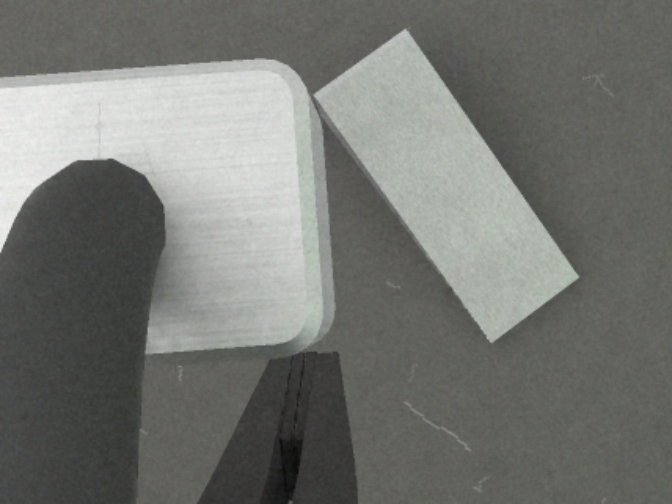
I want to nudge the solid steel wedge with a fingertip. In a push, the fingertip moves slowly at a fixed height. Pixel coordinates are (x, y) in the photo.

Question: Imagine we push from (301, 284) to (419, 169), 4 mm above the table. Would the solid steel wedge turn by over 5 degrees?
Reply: No.
